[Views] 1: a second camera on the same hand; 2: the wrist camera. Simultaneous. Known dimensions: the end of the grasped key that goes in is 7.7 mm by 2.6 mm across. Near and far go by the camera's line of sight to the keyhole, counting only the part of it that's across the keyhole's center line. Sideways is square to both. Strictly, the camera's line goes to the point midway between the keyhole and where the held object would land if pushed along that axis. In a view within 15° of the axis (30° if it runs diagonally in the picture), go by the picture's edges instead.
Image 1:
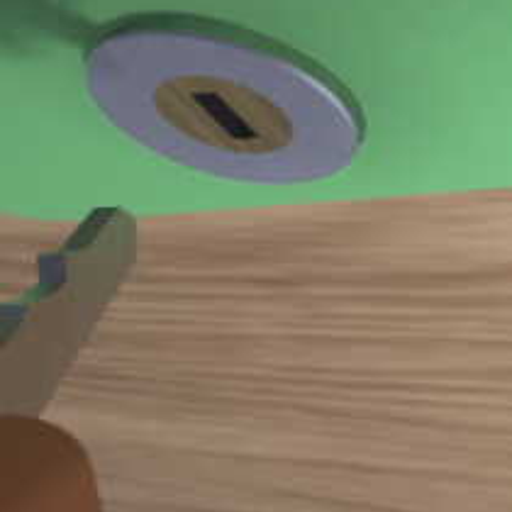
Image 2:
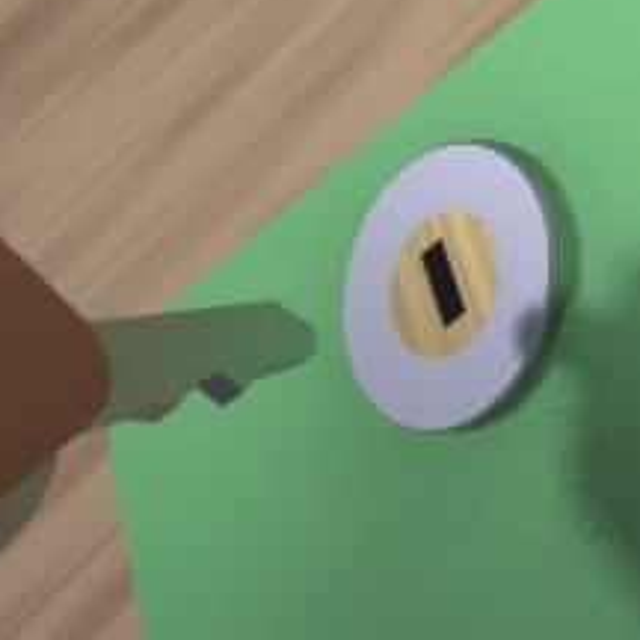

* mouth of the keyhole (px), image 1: (225, 116)
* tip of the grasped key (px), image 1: (115, 213)
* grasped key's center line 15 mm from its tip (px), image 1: (16, 362)
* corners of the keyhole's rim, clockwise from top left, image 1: (188, 93), (215, 91), (259, 137), (234, 139)
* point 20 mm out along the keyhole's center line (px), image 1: (116, 275)
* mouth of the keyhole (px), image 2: (443, 282)
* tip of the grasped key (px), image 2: (305, 346)
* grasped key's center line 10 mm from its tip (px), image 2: (179, 366)
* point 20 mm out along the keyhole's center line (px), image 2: (236, 317)
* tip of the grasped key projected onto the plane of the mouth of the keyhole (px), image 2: (457, 316)
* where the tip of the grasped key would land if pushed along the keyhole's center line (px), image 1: (200, 94)

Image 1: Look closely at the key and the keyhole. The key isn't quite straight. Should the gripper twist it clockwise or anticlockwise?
anticlockwise

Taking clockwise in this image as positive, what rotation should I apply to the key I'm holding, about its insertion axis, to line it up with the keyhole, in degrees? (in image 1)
-3°

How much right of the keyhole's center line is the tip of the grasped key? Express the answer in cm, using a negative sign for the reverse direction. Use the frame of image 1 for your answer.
-0.31

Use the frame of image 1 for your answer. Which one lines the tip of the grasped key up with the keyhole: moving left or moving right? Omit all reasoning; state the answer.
right

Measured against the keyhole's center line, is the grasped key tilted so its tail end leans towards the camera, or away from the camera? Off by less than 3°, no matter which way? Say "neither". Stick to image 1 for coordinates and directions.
neither

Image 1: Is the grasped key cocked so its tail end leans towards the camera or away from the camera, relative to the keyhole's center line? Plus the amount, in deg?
away, 1°

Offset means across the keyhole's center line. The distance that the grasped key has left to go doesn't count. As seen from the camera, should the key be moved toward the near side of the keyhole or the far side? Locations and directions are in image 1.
far

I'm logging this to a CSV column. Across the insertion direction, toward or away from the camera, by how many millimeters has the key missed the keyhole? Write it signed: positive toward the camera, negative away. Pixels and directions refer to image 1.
2.2

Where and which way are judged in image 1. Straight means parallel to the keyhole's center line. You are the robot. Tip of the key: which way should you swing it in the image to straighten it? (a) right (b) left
a

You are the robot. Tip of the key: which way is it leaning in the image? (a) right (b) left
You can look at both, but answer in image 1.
b
